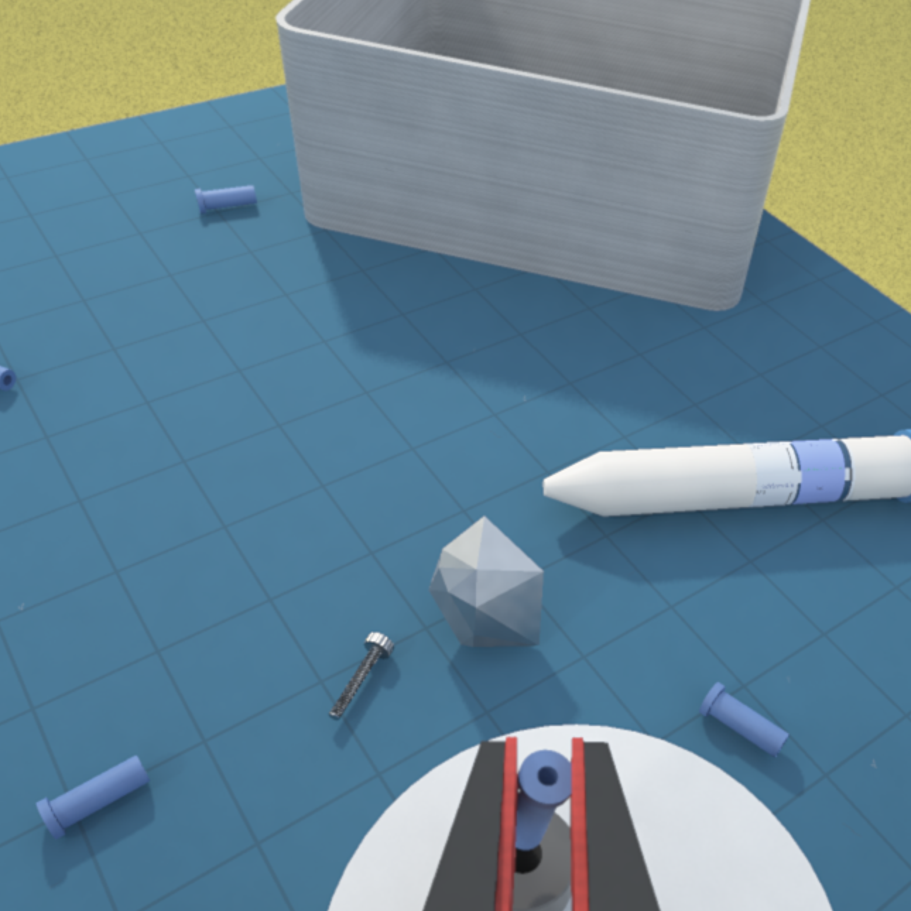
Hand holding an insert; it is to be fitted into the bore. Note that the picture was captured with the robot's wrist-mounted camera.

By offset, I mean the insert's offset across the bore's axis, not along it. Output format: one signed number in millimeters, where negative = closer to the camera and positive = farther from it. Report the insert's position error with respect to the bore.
1.0
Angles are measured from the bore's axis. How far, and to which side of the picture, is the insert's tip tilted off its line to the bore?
7° to the left
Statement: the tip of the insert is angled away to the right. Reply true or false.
false
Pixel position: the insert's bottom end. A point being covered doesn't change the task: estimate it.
x=524, y=830
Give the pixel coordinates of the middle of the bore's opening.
x=522, y=853
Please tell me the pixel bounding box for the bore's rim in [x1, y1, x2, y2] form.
[502, 834, 542, 873]
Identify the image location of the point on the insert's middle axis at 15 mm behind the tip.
x=540, y=792
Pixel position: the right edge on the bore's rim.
x=542, y=855
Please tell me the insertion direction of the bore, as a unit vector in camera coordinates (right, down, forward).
[-0.08, 0.66, 0.75]
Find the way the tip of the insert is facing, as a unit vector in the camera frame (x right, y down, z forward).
[-0.21, 0.64, 0.74]
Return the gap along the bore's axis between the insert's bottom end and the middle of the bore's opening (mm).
7.6
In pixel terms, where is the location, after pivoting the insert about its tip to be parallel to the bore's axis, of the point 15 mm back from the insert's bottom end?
x=528, y=790
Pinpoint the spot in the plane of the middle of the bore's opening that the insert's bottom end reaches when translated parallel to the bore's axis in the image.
x=522, y=848
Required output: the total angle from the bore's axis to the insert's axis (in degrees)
7
